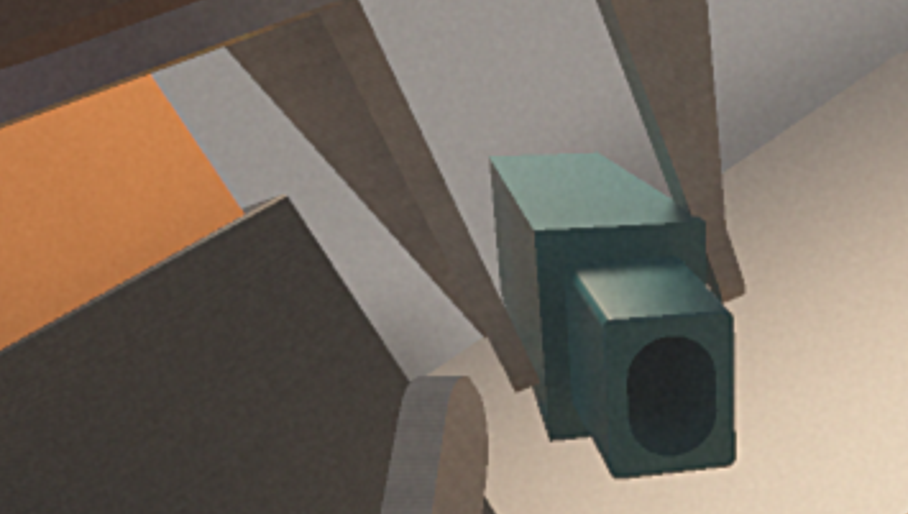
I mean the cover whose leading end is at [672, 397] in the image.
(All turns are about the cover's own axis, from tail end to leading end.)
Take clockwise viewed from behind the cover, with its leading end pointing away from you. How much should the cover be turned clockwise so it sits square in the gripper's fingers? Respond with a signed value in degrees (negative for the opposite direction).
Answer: 20
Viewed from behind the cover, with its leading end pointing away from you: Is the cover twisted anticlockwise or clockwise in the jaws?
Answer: Anticlockwise
